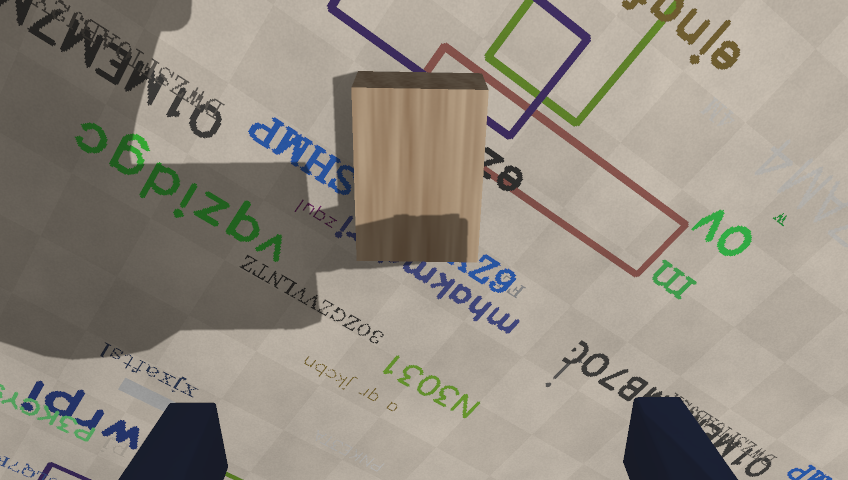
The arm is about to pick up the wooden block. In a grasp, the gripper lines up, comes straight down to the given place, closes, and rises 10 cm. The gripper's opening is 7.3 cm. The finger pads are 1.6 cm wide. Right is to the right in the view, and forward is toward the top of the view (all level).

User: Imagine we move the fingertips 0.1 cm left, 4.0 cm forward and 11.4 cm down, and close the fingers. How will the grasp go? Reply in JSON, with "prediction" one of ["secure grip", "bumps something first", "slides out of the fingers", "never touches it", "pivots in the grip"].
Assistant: {"prediction": "secure grip"}
